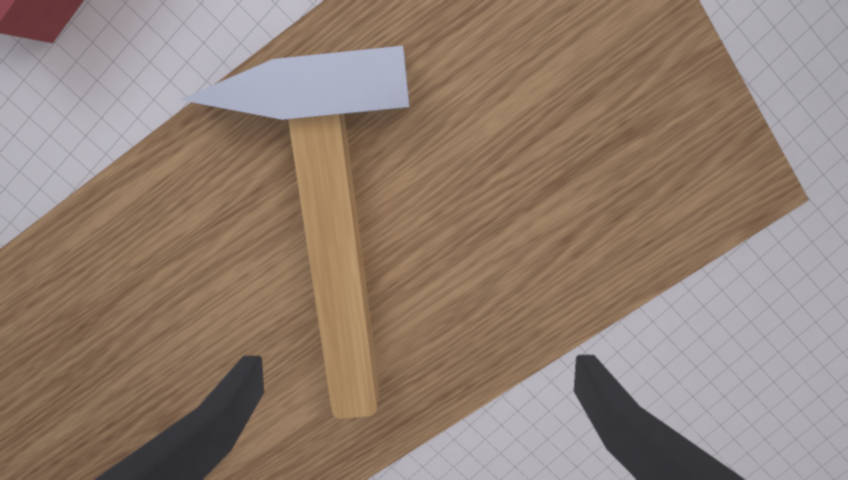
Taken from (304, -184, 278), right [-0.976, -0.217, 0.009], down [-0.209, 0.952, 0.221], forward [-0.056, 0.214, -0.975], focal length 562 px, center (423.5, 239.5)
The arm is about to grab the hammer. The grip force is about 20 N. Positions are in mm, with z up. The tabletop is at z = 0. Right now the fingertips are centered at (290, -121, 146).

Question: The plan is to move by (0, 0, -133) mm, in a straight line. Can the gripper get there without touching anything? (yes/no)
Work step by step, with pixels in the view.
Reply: Path of the gripper's tip: (419, 375) to (419, 250)
Height above the table: 146 mm to 13 mm
After 129 mm, a finger hits the hammer at (335, 243).
Answer: no

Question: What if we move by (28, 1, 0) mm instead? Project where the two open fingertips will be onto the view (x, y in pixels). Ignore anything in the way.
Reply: (151, 356) and (466, 355)

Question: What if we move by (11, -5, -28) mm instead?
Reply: (255, 309) and (519, 308)

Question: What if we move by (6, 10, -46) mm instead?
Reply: (277, 335) and (511, 334)
